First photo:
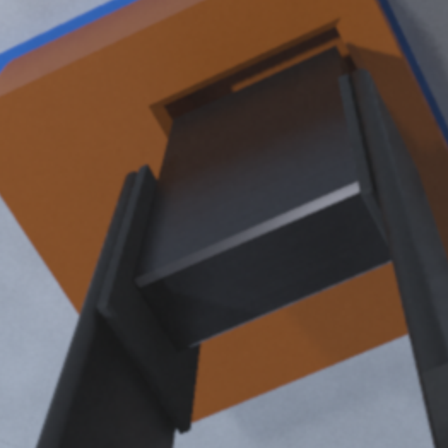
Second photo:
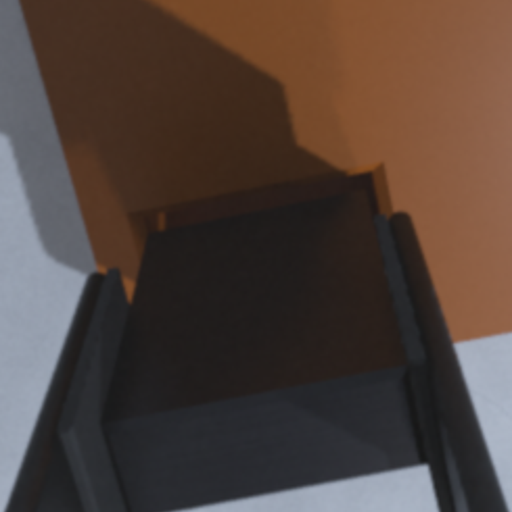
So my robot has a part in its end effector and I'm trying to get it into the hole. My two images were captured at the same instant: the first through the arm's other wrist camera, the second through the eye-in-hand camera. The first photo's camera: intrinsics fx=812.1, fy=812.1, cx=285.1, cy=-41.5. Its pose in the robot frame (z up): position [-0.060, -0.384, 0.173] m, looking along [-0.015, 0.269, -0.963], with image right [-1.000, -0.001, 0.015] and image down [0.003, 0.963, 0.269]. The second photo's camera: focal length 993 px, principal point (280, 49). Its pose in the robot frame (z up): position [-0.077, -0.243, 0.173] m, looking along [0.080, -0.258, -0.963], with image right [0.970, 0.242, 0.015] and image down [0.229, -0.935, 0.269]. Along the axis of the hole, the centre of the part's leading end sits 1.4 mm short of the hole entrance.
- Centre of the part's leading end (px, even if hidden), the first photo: (269, 109)
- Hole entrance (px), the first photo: (266, 104)
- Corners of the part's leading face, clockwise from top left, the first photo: (179, 119), (333, 49), (358, 98), (207, 166)
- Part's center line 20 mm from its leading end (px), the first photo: (268, 161)
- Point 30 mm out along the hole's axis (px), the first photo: (265, 187)
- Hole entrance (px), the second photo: (267, 244)
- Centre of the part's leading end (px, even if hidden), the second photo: (265, 246)
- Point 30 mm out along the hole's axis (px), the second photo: (268, 348)
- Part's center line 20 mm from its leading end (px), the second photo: (265, 311)
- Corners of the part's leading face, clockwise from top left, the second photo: (155, 234), (359, 193), (373, 257), (172, 297)
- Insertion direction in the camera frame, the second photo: [-0.02, -0.27, 0.96]
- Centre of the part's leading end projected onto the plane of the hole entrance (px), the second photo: (265, 242)
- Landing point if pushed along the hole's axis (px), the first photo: (269, 105)
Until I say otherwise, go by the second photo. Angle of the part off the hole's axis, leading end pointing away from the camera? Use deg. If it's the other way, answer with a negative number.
0.0
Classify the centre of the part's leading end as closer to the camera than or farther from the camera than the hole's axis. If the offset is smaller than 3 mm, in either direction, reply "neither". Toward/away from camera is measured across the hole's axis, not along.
neither
